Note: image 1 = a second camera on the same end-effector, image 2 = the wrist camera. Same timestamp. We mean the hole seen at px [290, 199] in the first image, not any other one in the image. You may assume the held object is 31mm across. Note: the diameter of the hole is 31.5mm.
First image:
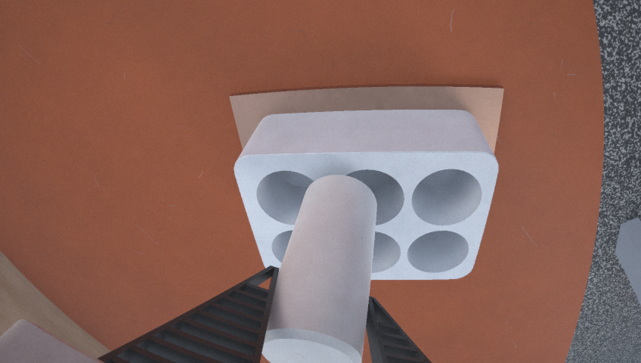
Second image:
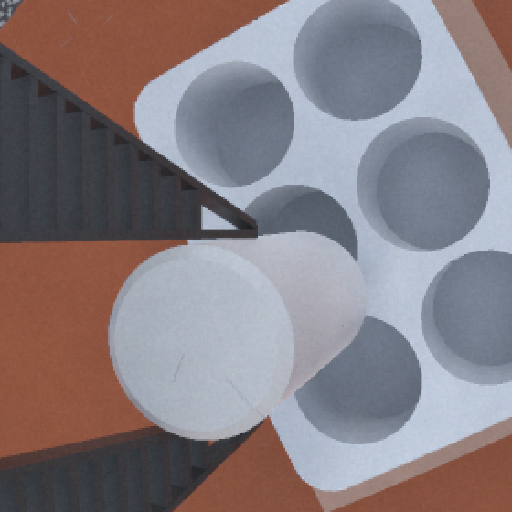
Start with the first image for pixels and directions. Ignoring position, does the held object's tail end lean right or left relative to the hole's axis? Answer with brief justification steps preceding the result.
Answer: Tip at (340, 201)
50 mm back along its center line: (320, 299)
If it were straight, that would be at (326, 300)
The difference has a component of 5.9 px left
At about 3.09 px/mm, that's 5.9 / 3.09 = 1.9 mm
Its tail end leans asin(1.9 / 50) = 2° that way, so its tip points right
=> Left

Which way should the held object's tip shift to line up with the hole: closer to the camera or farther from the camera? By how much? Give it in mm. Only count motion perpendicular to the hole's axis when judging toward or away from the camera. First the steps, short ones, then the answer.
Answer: The first image: tip at (340, 201), hole at (290, 199)
The second image: tip at (303, 296), hole at (356, 380)
Let g be the gap along the axis, d the offset away from the first image's camera, and s the offset to the right in the first image
s ≈ 21.7 mm
In the first image it looks -5.6 mm out along the axis: 0.66 g + 0.74 d - 0.08 s = -5.6
In the second image it looks -3.7 mm out along the axis: 0.25 g - 0.81 d - 0.53 s = -3.7
Solving: g = 3.7 mm, d = -8.5 mm
=> Farther, 8.5 mm

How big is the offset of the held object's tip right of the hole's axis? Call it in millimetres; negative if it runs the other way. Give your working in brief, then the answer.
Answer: Tip at (340, 201), hole at (290, 199)
Gap along the axis ≈ 3.7 mm
Pushed straight in, it lands at (341, 196)
Its miss has a component of 49.4 px right
Scale that way ≈ 2.28 px/mm
Offset = 49.4 / 2.28 = 21.7 mm
=> 21.7

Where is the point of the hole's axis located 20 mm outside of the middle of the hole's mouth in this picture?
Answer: (280, 230)

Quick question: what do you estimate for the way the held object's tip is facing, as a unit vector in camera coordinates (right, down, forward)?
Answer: [0.17, -0.60, 0.78]

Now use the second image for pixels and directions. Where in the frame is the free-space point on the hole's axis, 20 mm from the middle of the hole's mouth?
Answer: (338, 395)

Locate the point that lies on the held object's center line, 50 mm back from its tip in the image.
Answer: (237, 326)

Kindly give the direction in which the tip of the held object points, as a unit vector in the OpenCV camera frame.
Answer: [0.23, -0.05, 0.97]

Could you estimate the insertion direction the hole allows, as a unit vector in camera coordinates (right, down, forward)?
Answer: [0.25, -0.01, 0.97]

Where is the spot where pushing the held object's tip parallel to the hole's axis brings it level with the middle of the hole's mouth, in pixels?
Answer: (307, 295)
